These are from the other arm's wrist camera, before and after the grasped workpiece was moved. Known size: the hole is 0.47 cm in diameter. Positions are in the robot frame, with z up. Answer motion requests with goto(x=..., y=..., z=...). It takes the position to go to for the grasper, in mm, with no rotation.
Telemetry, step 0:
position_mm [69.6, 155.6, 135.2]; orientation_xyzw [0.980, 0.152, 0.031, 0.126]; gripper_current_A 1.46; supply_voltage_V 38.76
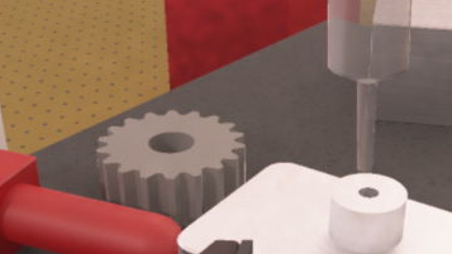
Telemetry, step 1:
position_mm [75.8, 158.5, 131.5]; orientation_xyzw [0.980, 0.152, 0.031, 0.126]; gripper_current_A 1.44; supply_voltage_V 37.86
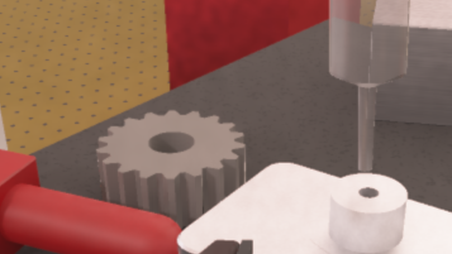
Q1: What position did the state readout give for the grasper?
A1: [75.8, 158.5, 131.5]
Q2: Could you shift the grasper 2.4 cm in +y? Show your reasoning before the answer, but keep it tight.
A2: Now at [75.8, 158.5, 131.5]
Move by [0.0, 24.0, 0.0]
x: 75.8 + 0.0 = 75.8
y: 158.5 + 24.0 = 182.5
z: 131.5 + 0.0 = 131.5
Final answer: goto(x=75.8, y=182.5, z=131.5)
